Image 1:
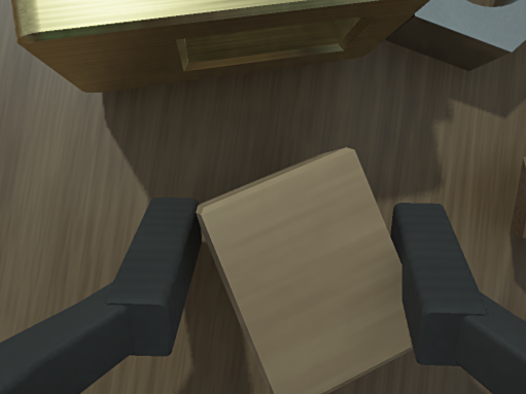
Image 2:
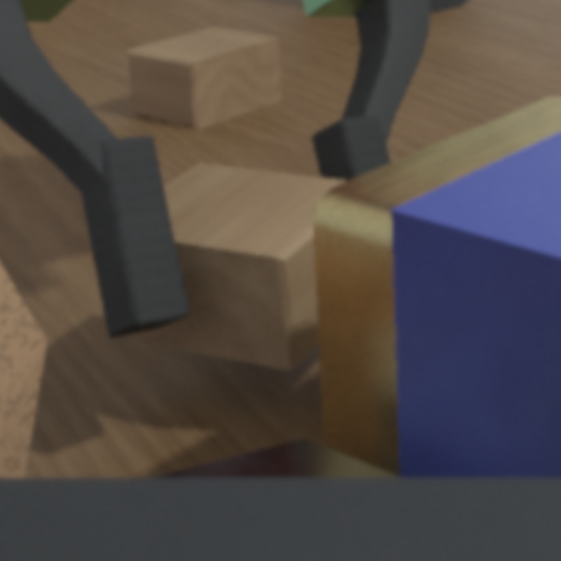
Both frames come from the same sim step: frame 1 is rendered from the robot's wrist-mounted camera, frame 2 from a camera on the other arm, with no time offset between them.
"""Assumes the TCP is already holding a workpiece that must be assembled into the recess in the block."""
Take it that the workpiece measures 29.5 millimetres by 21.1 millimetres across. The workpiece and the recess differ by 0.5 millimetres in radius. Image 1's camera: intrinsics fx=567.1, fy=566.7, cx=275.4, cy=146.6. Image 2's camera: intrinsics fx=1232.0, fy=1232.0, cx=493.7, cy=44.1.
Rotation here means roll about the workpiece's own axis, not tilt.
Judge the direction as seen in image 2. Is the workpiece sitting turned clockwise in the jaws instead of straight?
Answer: no
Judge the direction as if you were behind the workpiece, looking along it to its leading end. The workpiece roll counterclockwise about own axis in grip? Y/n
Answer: no
